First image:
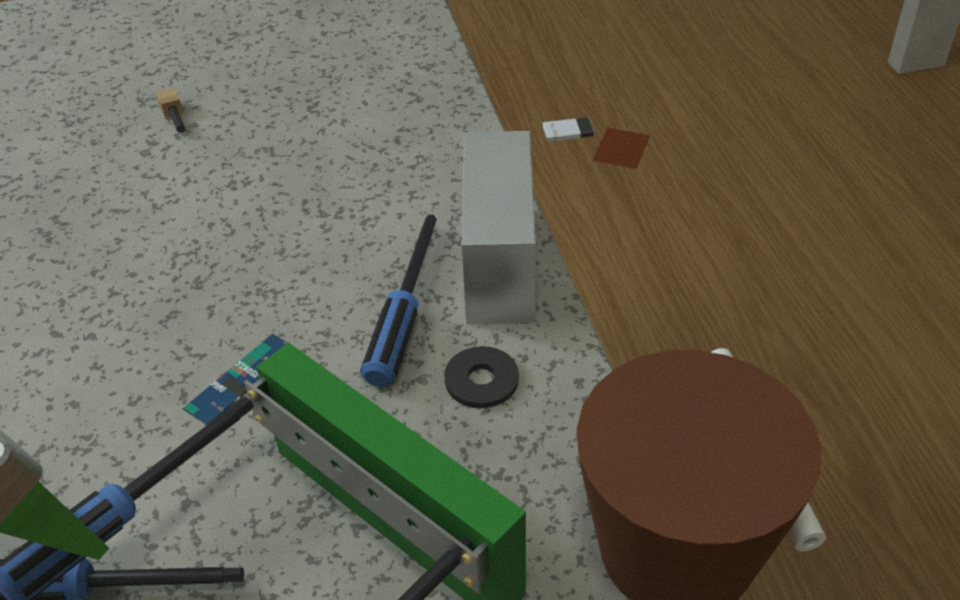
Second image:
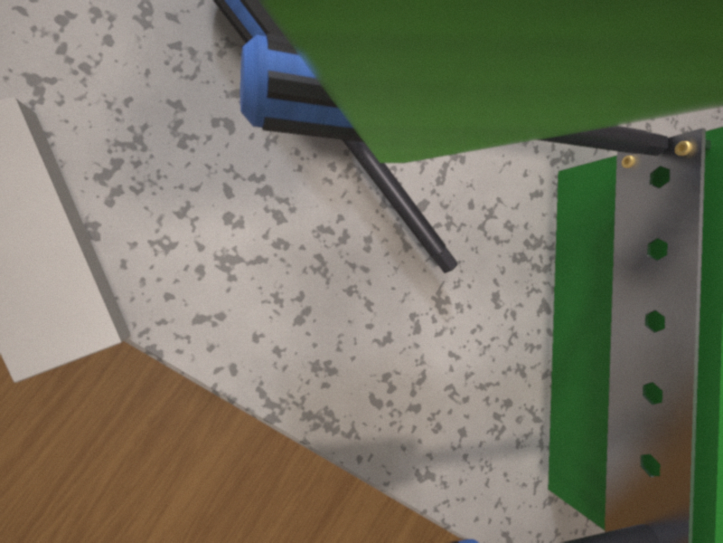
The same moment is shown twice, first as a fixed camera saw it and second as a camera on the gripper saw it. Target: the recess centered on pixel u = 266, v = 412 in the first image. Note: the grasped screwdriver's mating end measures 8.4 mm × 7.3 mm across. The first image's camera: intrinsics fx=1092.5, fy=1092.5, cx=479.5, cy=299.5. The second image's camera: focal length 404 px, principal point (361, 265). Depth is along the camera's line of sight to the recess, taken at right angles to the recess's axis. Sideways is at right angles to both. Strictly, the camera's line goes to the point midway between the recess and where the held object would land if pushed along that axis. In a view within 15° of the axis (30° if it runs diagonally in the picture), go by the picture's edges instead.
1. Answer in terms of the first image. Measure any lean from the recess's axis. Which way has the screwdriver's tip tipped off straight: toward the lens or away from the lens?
Away from the lens, by 3°.
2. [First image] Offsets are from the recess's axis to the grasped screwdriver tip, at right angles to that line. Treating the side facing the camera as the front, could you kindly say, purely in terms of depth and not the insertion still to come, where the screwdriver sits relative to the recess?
Behind it
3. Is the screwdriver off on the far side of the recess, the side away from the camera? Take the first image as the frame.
Yes
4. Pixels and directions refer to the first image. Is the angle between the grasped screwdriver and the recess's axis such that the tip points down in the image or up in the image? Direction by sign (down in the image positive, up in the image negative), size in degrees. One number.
0
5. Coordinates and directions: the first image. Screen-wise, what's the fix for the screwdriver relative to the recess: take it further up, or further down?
Take it further down on the screen.
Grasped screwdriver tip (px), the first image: (249, 402)
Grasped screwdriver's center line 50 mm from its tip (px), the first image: (173, 460)
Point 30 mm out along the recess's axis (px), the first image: (221, 447)
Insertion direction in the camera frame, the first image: [0.66, -0.55, 0.51]
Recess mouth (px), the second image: (659, 177)
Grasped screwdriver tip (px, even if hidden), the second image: (658, 145)
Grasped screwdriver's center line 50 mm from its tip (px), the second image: (552, 128)
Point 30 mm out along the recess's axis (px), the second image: (596, 169)
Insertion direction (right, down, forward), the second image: [0.95, 0.03, 0.31]
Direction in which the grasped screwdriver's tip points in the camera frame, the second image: [0.94, 0.00, 0.34]
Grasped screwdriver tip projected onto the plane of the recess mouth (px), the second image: (661, 145)
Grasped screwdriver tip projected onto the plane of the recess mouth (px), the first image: (251, 400)
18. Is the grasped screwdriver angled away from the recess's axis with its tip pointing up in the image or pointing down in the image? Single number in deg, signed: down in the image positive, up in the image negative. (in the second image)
0
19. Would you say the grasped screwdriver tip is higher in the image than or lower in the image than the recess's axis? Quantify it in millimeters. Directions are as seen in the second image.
Higher, 11 mm
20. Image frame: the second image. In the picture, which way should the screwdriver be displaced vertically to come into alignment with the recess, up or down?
Down
